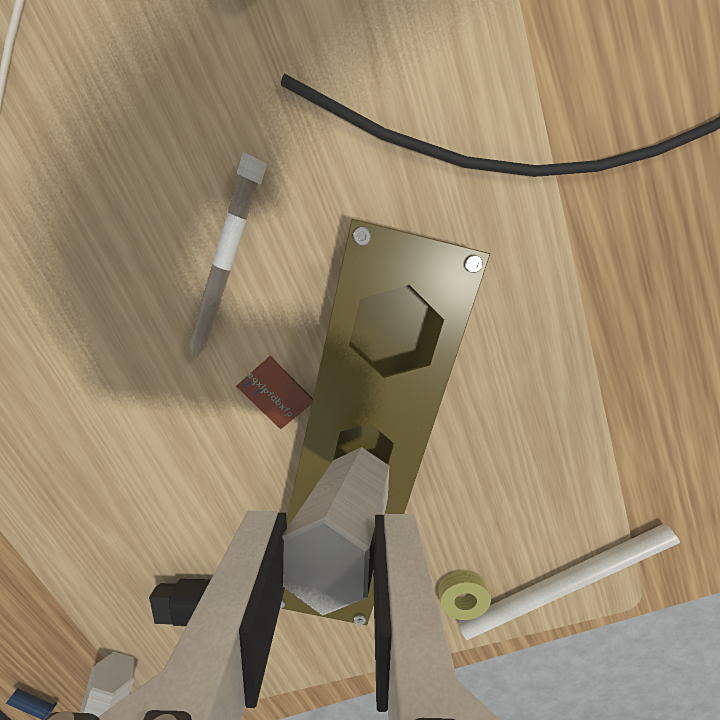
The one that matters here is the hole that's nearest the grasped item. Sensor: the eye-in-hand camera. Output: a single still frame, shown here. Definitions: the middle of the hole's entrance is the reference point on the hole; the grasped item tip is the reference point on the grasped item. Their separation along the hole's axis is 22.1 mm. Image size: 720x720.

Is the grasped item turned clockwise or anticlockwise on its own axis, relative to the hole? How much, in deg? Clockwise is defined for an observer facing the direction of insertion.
12° anticlockwise
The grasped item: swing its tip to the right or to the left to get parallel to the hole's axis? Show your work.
Tip at (360, 478)
50 mm back along its center line: (333, 543)
If it were straight, that would be at (356, 580)
The difference has a component of 24.2 px to the left
At about 3.44 px/mm, that's 24.2 / 3.44 = 7.0 mm
Its back end leans asin(7.0 / 50) = 8° that way, so its tip points to the right
Final answer: left
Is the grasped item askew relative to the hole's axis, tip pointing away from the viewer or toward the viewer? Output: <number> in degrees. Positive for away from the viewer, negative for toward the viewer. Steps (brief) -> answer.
Tip at (360, 478)
50 mm back along its center line: (333, 543)
If it were straight, that would be at (356, 580)
The difference has a component of 31.0 px toward the viewer
At about 2.71 px/mm, that's 31.0 / 2.71 = 11.4 mm
Its back end leans asin(11.4 / 50) = 13° that way, so its tip points away from the viewer
Final answer: 13
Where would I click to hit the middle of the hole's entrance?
(363, 451)
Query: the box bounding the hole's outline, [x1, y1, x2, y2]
[334, 424, 393, 476]
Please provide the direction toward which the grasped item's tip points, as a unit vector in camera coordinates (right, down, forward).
[0.16, -0.08, 0.98]
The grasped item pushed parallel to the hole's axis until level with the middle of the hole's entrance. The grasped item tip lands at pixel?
(361, 449)
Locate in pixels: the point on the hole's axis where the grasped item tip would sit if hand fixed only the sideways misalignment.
(362, 479)
